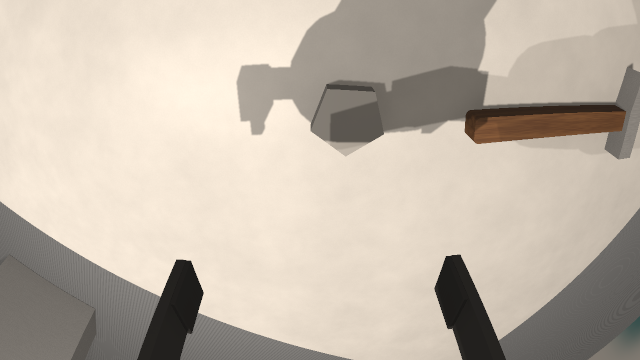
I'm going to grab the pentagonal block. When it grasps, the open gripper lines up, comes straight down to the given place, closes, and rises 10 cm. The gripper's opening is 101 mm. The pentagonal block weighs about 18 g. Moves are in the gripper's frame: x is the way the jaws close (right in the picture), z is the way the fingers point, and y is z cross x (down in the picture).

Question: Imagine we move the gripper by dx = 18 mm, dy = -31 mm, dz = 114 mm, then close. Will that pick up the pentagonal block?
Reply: Yes

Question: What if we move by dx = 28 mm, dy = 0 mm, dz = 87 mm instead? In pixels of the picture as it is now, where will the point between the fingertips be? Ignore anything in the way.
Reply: (362, 170)

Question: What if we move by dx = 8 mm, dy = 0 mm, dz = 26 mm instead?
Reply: (336, 236)
